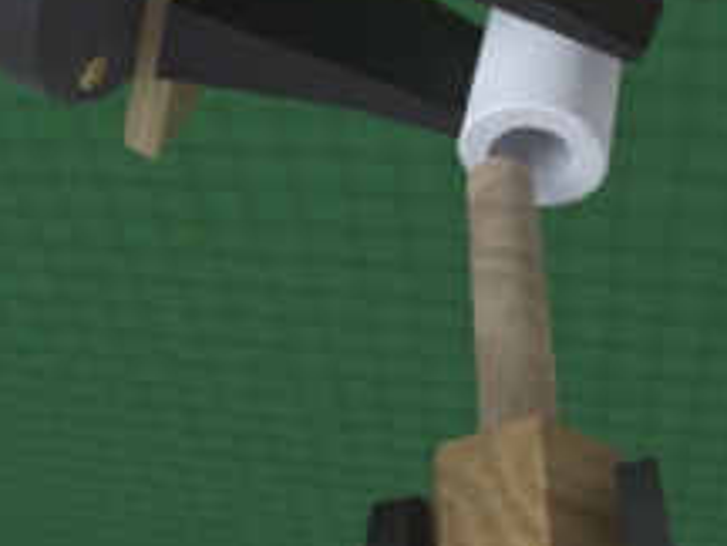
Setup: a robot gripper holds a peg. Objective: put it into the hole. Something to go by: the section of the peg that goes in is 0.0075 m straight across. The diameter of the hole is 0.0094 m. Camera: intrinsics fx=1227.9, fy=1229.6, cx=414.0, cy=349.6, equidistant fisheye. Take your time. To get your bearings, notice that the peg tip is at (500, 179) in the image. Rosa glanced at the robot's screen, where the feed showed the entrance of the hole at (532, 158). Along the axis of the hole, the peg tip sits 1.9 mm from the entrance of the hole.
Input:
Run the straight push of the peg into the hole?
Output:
No. Tilt the peg's back end 10.5 degrees left and 11.6 degrees to the far side, pivoting on its tip. Shift the peg 3.1 mm right and 2.5 mm to the near side. Then guide it straight in.
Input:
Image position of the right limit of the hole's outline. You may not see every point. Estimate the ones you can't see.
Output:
(572, 166)
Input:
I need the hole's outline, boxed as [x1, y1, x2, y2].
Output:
[491, 129, 573, 185]
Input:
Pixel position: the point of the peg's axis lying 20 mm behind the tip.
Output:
(510, 301)
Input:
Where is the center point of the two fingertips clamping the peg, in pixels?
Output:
(527, 503)
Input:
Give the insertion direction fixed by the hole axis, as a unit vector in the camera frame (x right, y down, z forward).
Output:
[0.20, -0.82, 0.53]
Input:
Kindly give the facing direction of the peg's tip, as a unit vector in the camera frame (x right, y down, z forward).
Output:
[0.00, -0.73, 0.69]
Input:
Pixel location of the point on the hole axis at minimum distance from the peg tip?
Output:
(530, 170)
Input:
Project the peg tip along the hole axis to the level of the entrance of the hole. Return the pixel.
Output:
(503, 167)
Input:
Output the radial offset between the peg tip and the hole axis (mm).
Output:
4.0
